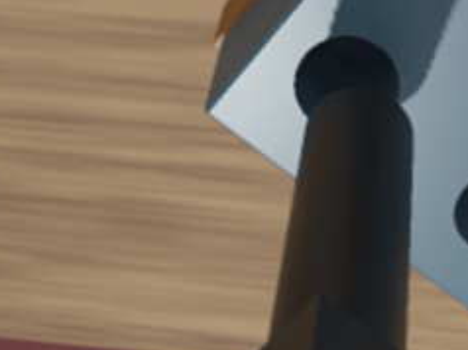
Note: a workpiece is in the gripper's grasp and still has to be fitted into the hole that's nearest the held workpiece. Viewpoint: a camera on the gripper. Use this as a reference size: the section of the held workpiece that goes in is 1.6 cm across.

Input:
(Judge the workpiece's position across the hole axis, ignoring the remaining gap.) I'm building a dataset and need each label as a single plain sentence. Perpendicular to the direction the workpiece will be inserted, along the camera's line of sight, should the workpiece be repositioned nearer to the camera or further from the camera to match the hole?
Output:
It should be repositioned nearer to the camera.
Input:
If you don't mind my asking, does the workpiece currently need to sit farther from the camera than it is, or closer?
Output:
closer
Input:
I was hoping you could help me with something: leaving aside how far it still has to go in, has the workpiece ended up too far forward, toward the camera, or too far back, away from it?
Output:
back
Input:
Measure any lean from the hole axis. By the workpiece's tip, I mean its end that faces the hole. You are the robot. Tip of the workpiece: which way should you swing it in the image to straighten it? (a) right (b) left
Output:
b
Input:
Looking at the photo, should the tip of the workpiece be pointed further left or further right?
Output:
It should be pointed further left.
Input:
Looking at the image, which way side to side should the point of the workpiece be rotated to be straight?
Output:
Left
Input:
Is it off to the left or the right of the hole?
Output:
right
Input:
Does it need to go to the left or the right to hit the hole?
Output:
left
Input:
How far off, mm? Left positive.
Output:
-2.3 mm
